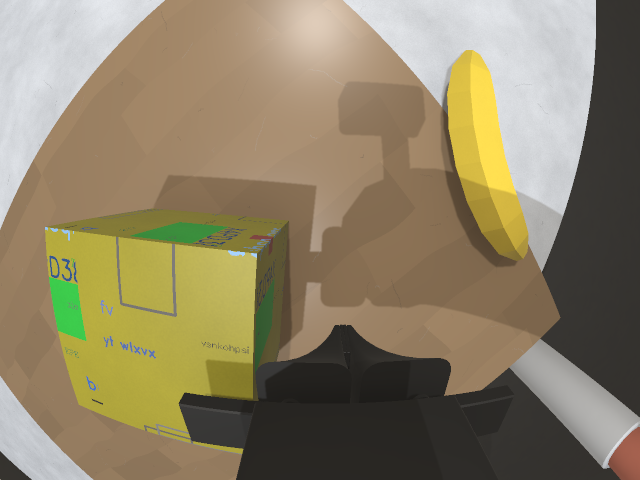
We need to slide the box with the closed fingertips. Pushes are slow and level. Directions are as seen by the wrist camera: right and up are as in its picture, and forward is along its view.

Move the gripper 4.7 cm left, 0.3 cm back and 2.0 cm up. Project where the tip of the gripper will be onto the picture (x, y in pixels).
(228, 293)

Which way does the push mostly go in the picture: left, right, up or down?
left

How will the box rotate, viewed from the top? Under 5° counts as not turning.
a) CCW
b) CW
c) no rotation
a
